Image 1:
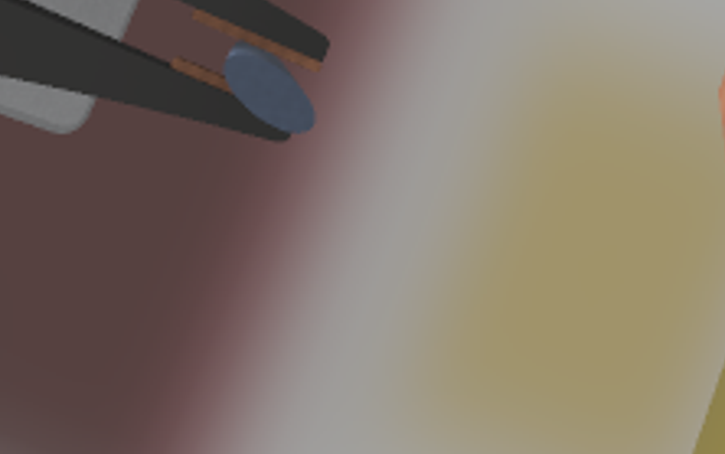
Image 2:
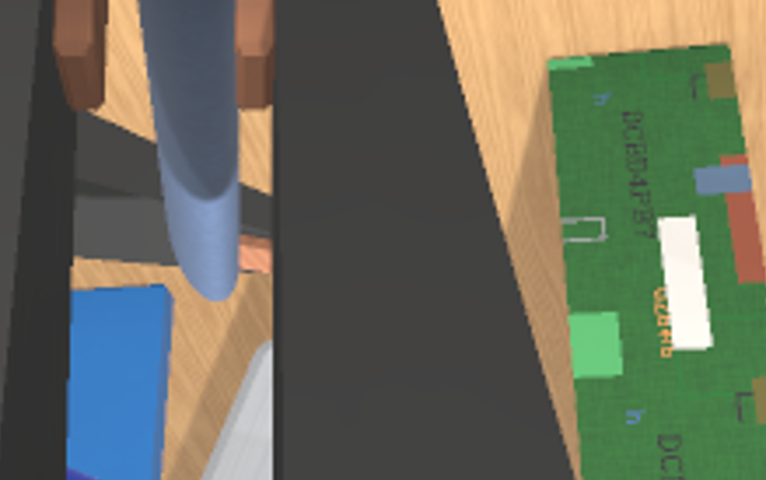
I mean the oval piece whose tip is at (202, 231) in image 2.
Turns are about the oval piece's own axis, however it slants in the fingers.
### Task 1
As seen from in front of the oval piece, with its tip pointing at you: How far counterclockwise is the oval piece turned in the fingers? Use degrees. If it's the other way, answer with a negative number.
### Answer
-15

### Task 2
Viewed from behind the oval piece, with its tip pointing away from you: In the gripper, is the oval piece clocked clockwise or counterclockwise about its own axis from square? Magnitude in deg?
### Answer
counterclockwise, 15°

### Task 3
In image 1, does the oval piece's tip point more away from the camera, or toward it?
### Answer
toward
